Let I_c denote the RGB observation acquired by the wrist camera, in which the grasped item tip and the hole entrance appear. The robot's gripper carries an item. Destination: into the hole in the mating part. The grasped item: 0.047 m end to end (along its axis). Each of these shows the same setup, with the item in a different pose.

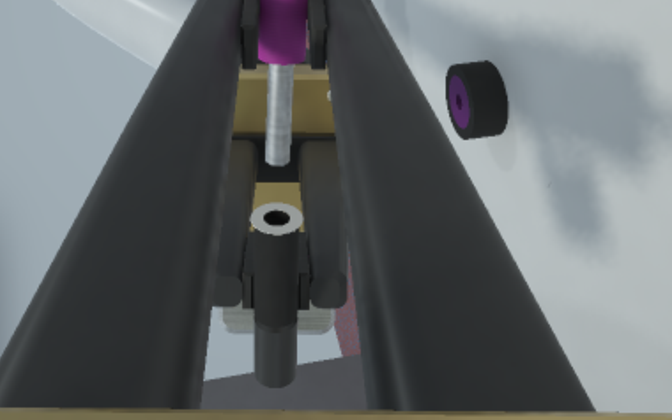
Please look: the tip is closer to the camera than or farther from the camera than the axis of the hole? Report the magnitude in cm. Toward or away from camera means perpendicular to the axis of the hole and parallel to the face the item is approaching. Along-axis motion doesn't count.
farther, 0.01 cm
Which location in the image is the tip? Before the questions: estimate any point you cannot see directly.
(277, 162)
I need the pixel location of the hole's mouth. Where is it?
(276, 218)

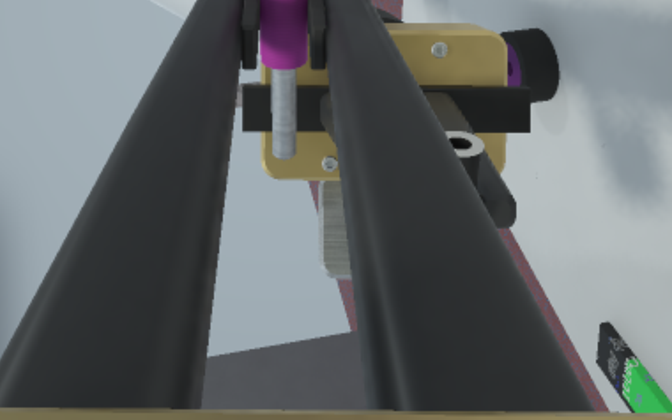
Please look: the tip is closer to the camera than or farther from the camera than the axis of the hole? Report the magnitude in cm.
closer, 1.46 cm
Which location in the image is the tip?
(284, 155)
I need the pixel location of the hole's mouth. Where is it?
(459, 143)

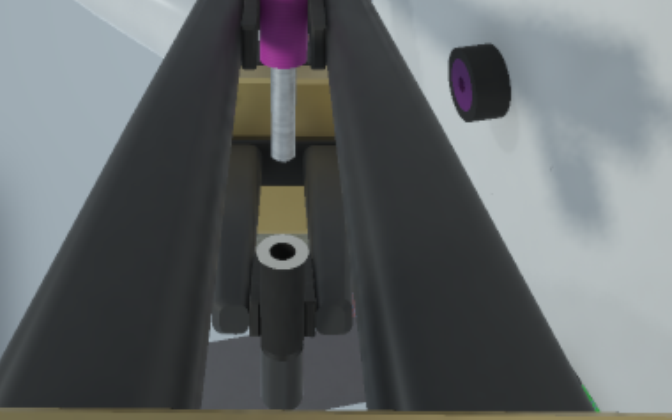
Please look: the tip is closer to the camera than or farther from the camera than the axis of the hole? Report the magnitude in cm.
farther, 0.42 cm
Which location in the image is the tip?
(283, 157)
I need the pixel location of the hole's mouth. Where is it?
(282, 251)

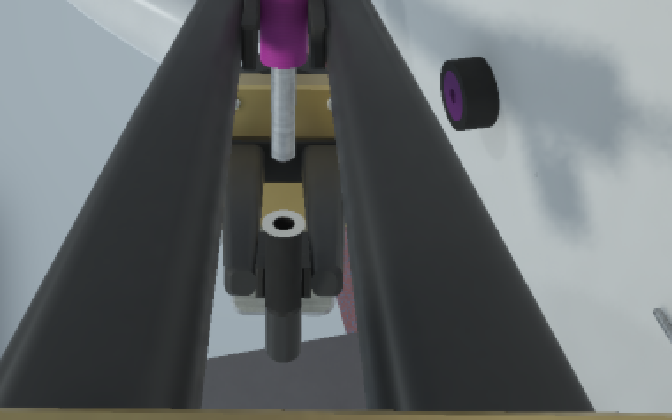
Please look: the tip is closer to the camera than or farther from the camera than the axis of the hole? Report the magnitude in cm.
closer, 1.98 cm
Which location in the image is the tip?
(283, 157)
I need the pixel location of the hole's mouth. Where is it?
(283, 223)

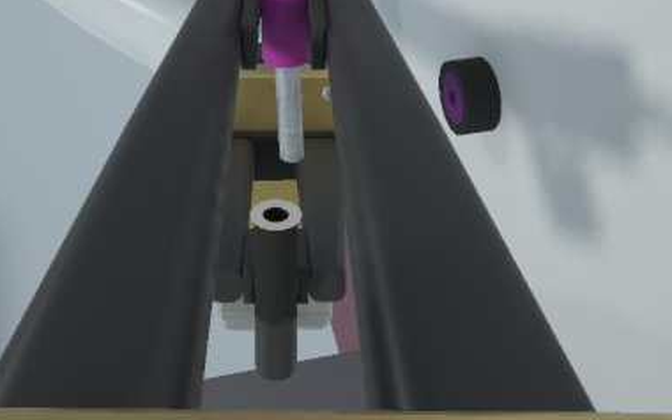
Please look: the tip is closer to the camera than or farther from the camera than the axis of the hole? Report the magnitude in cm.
closer, 0.04 cm
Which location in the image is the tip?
(292, 158)
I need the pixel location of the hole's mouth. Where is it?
(275, 214)

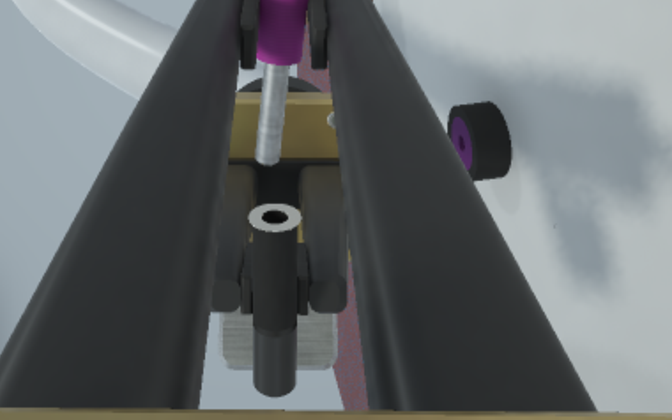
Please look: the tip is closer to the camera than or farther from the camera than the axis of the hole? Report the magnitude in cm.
closer, 0.01 cm
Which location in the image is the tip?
(266, 161)
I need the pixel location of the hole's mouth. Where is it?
(274, 217)

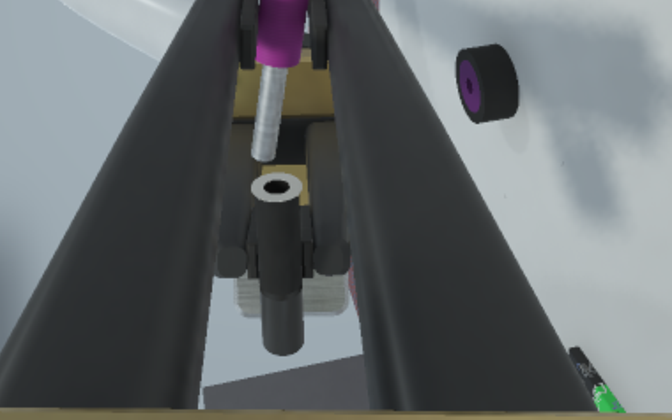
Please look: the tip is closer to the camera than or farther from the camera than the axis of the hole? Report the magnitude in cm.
closer, 0.12 cm
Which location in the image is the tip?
(262, 157)
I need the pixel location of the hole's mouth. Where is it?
(276, 187)

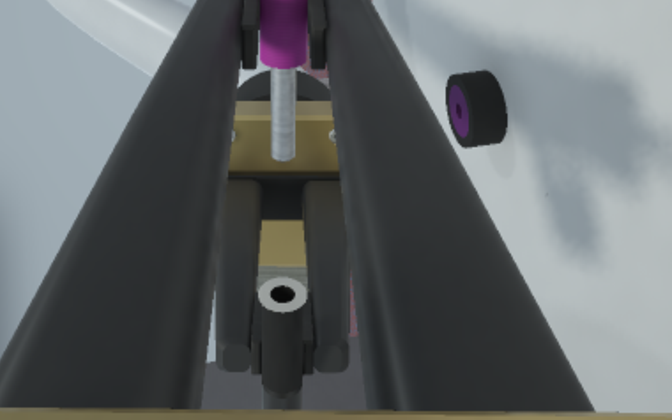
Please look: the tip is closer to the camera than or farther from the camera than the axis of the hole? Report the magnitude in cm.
0.00 cm
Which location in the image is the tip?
(283, 157)
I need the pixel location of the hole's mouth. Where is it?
(282, 294)
